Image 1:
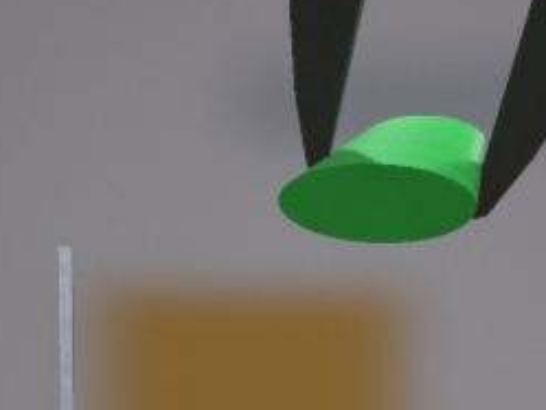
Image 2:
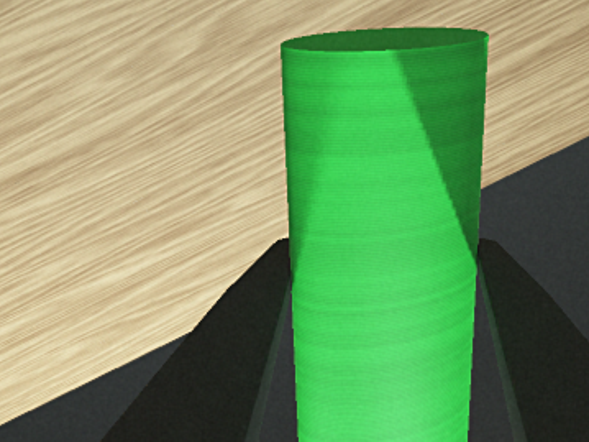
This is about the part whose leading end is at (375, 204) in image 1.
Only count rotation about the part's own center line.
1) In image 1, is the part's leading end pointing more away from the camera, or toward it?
toward
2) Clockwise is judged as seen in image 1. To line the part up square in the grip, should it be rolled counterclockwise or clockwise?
clockwise
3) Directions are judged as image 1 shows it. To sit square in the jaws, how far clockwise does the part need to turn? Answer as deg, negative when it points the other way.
13
